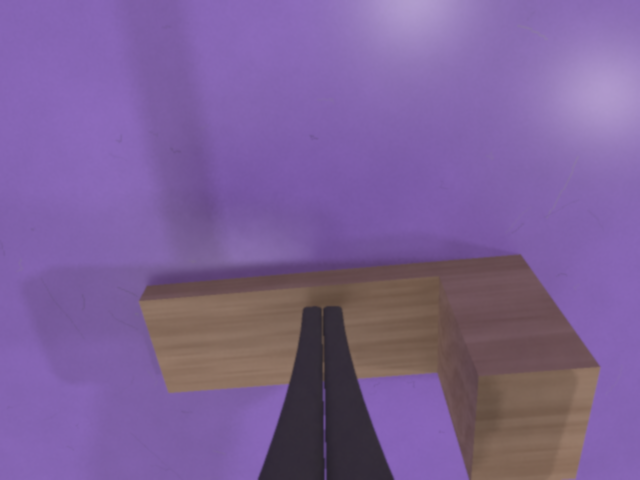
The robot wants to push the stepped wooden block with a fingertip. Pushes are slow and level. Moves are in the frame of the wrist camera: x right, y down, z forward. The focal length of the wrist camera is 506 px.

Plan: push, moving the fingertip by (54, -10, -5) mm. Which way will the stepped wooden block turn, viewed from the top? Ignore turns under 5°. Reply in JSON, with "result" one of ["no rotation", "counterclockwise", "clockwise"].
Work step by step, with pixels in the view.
The push goes from (322, 316) to (499, 284).
In the view, it goes mostly right.
The center of mass is at (417, 348). Projected to the push's height, it's at (416, 342).
The push's line passes above the center of mass.
Pushing right, above the center of mass, turns it clockwise.
Answer: {"result": "clockwise"}

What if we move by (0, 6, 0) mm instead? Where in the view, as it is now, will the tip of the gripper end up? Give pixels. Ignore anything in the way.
(322, 336)
